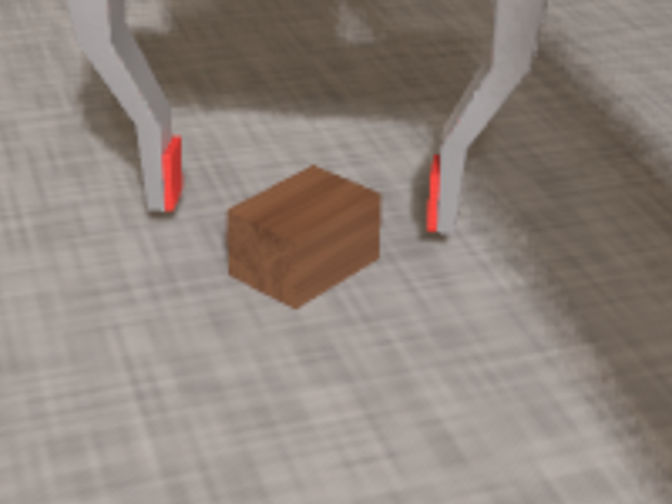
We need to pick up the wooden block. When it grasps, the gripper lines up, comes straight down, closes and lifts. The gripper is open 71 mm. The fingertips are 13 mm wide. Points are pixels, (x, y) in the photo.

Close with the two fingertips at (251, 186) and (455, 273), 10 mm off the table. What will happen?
It's held firmly, and lifts cleanly.
